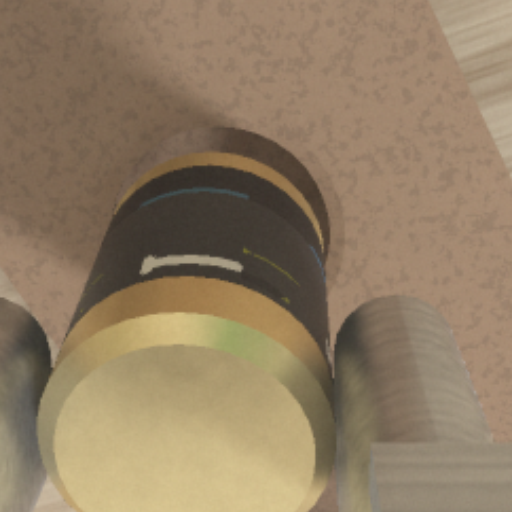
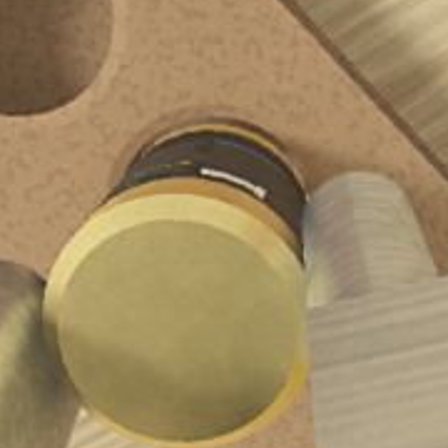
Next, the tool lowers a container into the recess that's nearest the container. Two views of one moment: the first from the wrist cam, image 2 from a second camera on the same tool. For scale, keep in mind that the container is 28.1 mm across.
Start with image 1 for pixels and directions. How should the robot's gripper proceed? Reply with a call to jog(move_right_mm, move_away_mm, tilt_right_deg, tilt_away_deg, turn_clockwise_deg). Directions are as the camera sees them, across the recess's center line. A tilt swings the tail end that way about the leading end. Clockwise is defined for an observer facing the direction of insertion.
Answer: jog(0.2, -0.6, -1, -6, 0)
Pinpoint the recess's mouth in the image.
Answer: (220, 238)
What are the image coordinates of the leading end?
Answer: (216, 249)
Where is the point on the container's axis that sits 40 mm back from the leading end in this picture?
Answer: (189, 425)
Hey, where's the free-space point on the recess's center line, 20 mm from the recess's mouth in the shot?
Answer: (210, 292)
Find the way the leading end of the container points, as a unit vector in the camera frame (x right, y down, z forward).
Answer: [0.00, -0.52, 0.86]
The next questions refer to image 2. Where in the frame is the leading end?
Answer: (215, 217)
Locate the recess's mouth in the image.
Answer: (216, 213)
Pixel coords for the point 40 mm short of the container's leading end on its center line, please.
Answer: (183, 317)
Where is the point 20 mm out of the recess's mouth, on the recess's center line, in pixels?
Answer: (207, 268)
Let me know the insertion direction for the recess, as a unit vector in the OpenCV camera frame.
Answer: [0.00, -0.42, 0.91]
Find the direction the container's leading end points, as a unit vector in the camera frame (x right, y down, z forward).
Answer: [0.02, -0.32, 0.95]
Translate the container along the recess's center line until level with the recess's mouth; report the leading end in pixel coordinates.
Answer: (217, 209)
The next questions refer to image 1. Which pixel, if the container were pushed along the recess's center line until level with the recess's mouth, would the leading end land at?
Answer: (218, 242)
